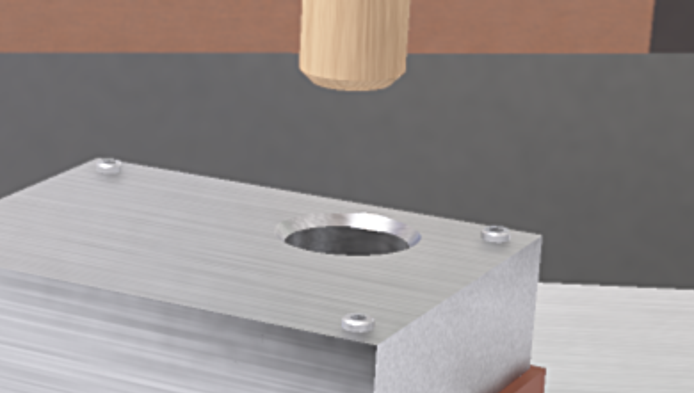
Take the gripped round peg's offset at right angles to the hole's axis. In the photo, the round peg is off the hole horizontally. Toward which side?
The left side
